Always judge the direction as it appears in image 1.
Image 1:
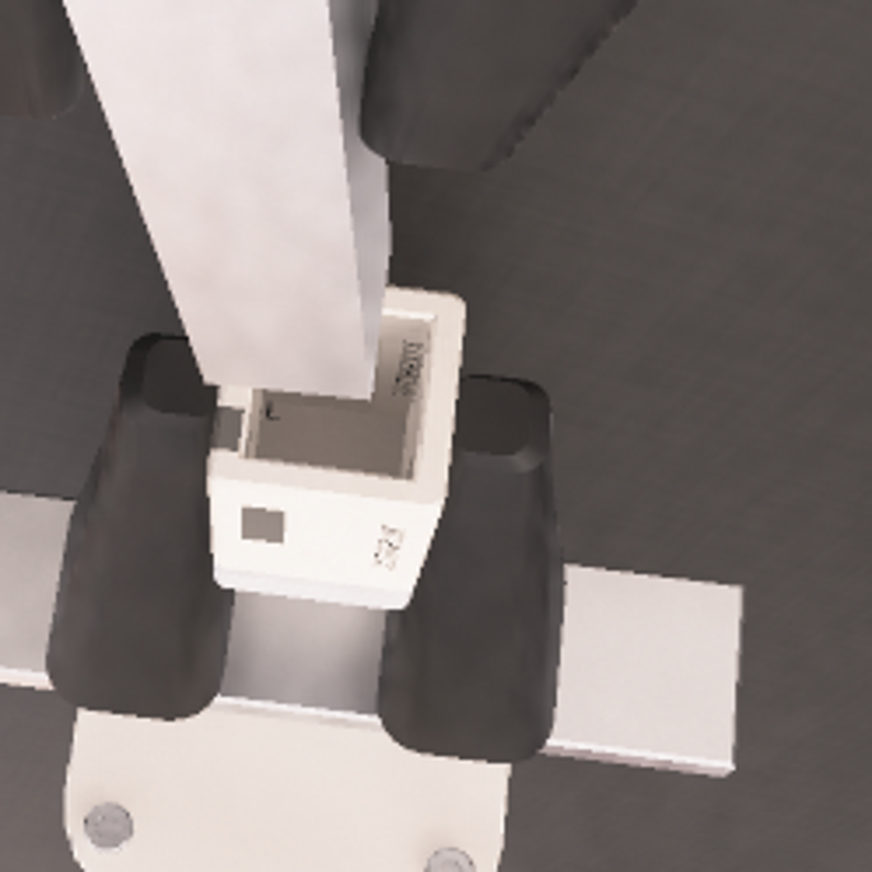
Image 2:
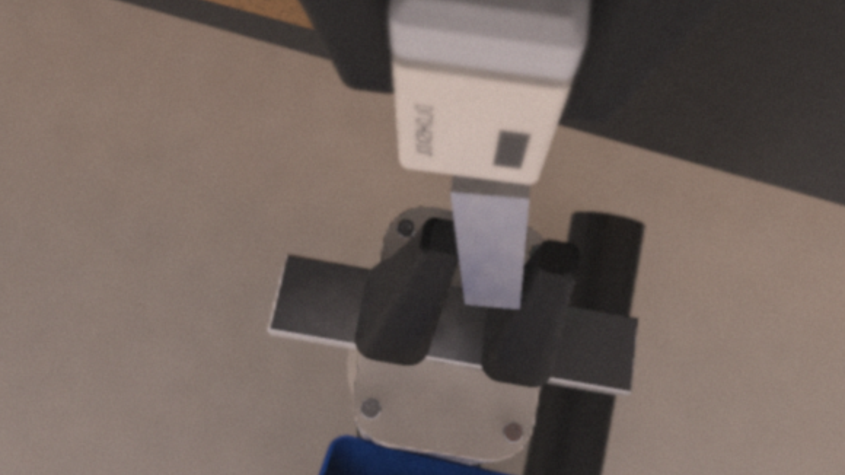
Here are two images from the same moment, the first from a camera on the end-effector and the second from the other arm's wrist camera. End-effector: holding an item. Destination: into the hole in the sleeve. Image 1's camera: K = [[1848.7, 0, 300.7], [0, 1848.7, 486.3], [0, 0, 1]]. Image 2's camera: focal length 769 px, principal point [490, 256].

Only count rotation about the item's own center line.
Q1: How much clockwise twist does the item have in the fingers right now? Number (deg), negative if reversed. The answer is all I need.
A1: 2
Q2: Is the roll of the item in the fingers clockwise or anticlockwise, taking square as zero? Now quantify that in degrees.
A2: clockwise, 2°
